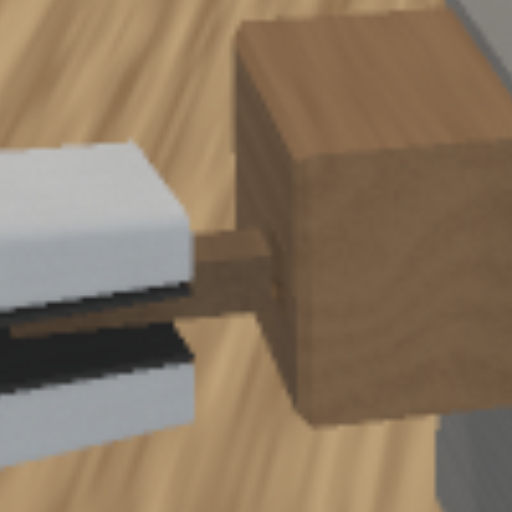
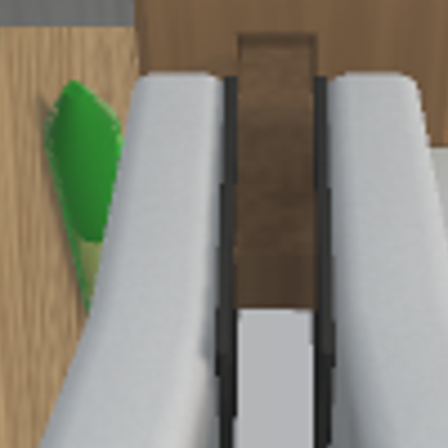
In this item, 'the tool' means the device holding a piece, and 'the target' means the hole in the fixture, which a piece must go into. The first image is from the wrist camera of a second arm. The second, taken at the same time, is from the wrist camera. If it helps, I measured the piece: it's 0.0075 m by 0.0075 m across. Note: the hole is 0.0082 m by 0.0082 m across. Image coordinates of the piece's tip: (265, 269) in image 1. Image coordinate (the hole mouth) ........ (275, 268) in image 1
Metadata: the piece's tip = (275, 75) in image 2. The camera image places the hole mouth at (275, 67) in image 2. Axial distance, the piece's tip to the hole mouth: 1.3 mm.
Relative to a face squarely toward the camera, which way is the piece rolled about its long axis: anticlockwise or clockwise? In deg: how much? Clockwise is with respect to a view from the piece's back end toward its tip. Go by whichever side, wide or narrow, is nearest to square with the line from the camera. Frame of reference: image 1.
Hard to tell from this view: probably between 43.0° clockwise and 4.0° clockwise. A closer look or another angle would help.

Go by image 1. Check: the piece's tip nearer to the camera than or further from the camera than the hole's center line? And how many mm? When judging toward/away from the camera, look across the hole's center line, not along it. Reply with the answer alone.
Nearer, 0.1 mm

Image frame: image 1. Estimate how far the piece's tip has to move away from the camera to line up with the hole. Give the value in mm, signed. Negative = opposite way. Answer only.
0.1

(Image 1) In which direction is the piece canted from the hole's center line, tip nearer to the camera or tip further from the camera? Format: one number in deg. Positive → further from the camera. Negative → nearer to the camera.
-0.1
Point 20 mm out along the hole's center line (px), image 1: (109, 284)
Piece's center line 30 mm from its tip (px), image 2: (275, 276)
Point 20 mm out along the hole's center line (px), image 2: (275, 192)
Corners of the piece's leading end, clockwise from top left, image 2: (241, 47), (310, 47), (309, 101), (242, 101)
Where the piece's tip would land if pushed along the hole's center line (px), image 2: (275, 67)
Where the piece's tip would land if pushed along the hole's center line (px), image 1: (275, 268)
